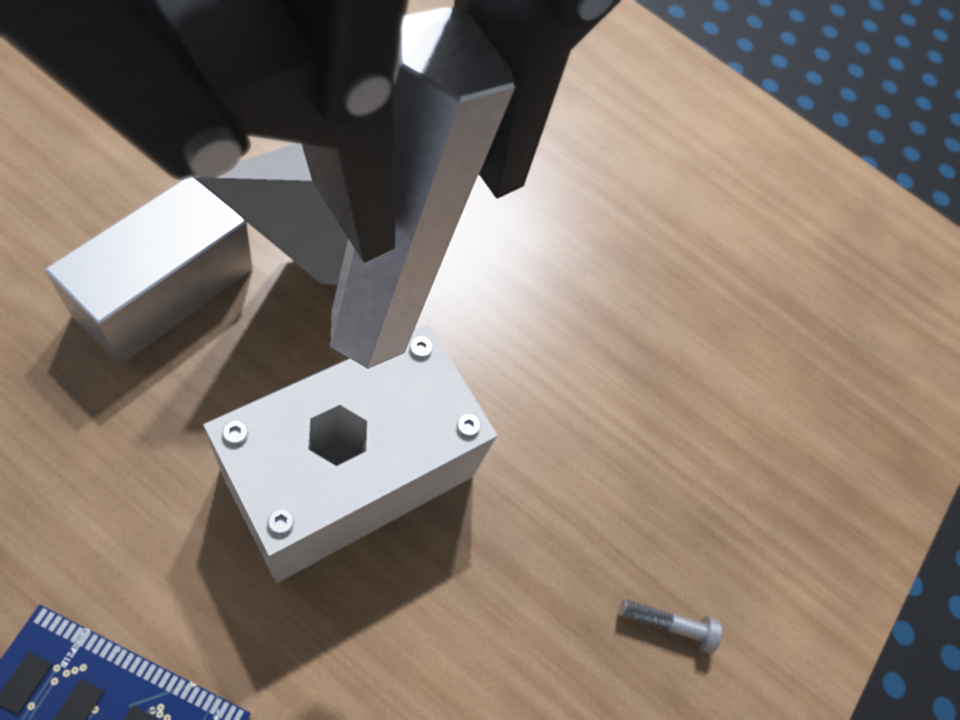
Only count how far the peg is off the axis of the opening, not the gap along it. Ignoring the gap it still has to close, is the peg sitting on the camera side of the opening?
No
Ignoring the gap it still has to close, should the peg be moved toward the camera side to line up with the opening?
Yes
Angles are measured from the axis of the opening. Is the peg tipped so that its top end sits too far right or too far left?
right
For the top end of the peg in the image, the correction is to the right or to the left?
left
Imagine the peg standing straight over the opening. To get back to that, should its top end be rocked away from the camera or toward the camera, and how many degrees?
Toward the camera, 3 degrees.
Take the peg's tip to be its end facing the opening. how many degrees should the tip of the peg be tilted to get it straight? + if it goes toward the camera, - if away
-3°
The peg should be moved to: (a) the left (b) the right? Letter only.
a
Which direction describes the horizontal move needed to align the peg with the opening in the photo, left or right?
Left
